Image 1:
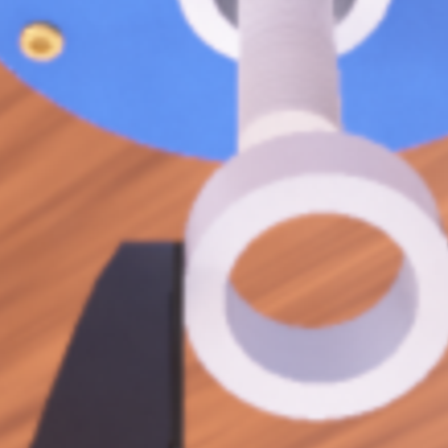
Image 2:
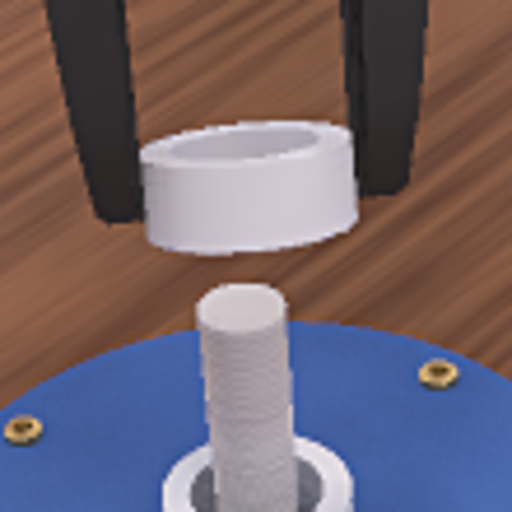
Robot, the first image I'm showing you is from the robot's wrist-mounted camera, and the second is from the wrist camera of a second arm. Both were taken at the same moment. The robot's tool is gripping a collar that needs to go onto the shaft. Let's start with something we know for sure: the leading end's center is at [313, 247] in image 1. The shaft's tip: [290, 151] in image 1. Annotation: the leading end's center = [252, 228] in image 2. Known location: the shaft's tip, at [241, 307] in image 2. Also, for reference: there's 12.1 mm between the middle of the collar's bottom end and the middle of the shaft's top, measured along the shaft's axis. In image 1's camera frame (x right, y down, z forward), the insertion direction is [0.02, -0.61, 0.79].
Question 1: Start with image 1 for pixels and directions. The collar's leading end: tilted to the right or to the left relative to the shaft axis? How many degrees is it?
3° left
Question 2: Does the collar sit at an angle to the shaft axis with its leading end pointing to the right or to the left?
Left
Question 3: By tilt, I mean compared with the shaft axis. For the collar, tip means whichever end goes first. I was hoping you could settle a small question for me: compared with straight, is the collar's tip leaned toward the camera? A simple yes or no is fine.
No
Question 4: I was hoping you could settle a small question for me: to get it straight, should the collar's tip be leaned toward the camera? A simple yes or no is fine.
Yes
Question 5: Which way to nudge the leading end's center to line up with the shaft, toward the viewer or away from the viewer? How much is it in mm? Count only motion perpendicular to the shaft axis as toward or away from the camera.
1.8 mm toward
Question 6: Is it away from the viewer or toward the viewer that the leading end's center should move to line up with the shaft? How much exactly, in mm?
1.8 mm toward
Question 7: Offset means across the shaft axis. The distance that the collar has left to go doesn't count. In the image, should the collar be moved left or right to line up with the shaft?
Left
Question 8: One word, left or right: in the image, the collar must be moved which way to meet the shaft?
left
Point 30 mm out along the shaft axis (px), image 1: [299, 381]
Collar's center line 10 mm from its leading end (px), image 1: [321, 299]
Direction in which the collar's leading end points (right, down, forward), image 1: [-0.01, -0.33, 0.94]
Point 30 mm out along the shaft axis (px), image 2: [222, 89]
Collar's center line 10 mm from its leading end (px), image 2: [244, 145]
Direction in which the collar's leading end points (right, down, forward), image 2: [0.09, 0.91, 0.40]
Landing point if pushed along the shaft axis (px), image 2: [258, 312]
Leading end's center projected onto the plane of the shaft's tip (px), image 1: [309, 163]
